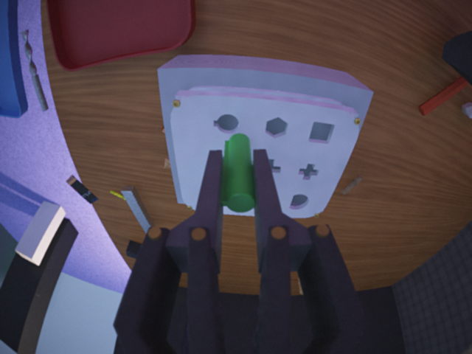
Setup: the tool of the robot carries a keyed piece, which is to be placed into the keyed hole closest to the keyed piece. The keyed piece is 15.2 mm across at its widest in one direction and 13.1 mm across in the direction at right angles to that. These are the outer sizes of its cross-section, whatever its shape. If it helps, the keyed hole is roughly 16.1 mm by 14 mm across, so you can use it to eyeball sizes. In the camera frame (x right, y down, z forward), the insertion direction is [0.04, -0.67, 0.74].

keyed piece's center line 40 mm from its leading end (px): x=240, y=189
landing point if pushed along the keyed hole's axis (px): x=239, y=133
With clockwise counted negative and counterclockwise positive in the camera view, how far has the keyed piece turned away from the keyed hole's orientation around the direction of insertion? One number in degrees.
+4°
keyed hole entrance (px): x=227, y=124
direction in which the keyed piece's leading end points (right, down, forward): [0.00, -0.68, 0.74]
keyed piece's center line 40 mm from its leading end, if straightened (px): x=236, y=188
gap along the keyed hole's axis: 10 mm
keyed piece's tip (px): x=239, y=142
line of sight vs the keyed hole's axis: 28°
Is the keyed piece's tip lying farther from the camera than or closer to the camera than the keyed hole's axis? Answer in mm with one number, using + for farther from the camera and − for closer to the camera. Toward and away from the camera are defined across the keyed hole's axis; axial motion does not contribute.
6
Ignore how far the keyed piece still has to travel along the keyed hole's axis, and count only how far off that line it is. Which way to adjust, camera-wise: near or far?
Near.
